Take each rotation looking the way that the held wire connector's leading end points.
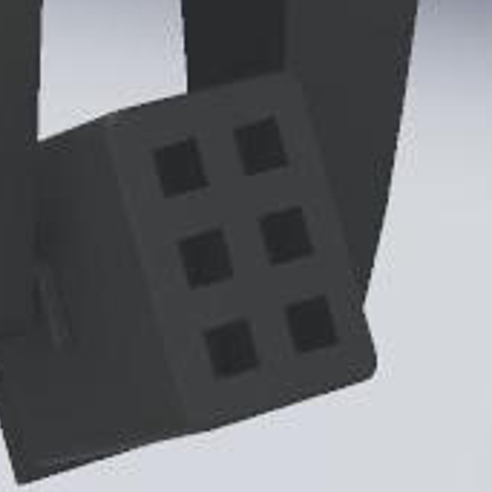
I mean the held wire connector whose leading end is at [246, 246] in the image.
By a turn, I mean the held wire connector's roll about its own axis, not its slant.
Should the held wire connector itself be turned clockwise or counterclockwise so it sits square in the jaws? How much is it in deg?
counterclockwise, 16°
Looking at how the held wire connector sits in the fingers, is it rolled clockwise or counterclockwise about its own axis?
clockwise
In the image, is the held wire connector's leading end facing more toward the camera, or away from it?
toward
